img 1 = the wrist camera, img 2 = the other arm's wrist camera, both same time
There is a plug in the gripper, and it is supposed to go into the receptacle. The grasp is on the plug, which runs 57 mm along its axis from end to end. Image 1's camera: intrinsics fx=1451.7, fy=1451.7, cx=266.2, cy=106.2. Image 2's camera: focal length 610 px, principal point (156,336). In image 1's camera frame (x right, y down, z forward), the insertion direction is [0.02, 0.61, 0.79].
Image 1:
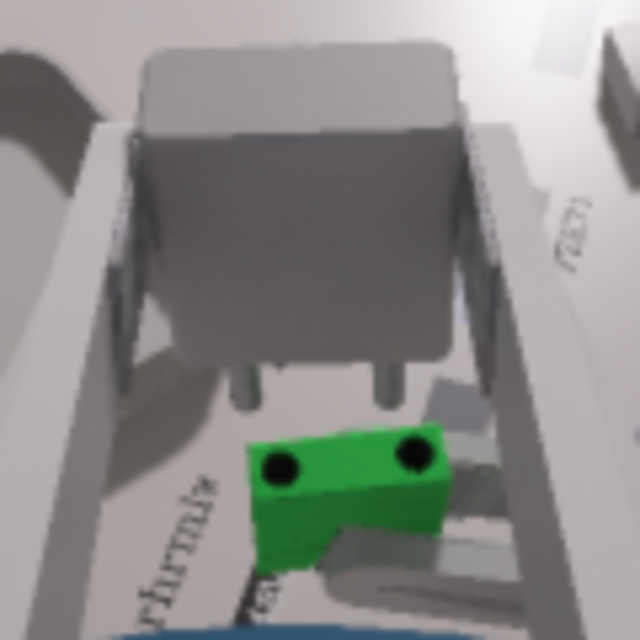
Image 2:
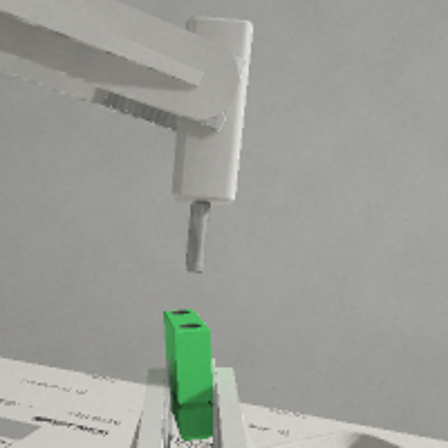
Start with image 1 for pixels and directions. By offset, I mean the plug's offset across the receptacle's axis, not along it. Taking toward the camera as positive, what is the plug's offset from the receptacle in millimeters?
-3 mm
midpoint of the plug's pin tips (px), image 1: (318,400)
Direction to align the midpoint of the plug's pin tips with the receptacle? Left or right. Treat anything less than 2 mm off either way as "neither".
right
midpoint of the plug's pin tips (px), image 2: (193,269)
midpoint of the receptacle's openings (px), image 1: (348,461)
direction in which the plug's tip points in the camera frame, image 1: [0.06, 0.72, 0.69]
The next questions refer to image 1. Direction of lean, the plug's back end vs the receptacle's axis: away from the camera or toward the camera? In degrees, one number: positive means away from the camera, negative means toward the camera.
8
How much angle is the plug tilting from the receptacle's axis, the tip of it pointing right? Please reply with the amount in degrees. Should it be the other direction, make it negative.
3
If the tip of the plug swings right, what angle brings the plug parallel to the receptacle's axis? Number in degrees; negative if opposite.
-3
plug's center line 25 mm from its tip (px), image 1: (310,281)
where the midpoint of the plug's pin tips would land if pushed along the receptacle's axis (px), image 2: (196,315)
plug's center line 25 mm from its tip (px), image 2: (203,173)
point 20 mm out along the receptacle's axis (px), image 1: (351,396)
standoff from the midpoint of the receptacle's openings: 13 mm
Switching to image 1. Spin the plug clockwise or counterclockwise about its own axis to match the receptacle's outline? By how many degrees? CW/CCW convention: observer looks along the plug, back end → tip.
7° counterclockwise
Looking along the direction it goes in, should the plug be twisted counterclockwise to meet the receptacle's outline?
Yes.
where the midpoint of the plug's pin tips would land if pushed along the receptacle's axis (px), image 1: (317,440)
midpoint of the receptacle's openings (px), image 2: (184,318)
